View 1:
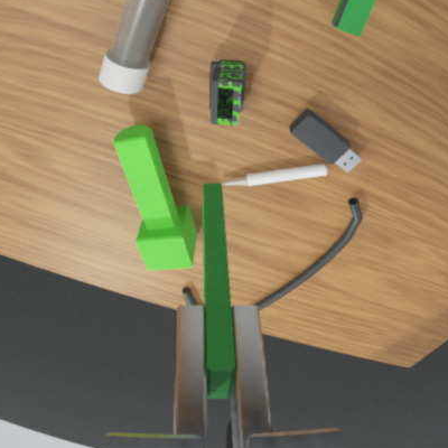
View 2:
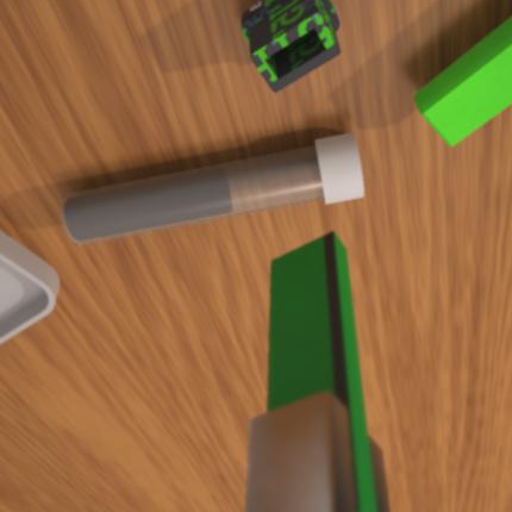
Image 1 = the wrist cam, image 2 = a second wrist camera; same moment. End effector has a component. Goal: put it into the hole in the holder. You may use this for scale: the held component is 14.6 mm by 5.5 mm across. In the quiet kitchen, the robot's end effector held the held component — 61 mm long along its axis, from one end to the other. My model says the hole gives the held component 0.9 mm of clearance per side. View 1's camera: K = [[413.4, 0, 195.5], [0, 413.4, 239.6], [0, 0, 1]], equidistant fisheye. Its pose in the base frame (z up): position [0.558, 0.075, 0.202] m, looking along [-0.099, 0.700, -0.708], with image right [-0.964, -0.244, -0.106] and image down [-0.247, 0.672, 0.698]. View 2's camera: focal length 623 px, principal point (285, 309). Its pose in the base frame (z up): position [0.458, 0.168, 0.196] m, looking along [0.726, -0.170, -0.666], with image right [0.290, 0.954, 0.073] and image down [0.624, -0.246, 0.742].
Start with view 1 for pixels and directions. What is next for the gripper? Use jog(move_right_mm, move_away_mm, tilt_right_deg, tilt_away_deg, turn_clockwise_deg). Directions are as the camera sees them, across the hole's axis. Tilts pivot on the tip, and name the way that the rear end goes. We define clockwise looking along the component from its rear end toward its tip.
jog(0.8, 4.9, -6, 2, 0)
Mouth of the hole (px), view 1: (225, 103)
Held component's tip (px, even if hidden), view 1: (211, 201)
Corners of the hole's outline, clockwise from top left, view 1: (218, 87), (234, 88), (232, 119), (217, 118)
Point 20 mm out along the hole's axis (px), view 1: (223, 123)
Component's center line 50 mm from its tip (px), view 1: (217, 341)
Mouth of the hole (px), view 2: (295, 54)
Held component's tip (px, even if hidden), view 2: (308, 252)
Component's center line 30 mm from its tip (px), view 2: (313, 363)
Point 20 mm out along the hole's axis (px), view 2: (301, 90)
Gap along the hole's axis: 79.1 mm
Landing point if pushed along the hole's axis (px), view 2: (281, 65)
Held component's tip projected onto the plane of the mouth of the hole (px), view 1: (224, 94)

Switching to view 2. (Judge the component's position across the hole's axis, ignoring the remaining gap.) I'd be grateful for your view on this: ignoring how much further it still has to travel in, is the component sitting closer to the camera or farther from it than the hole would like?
farther

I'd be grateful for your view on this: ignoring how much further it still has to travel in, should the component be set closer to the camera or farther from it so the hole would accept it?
closer
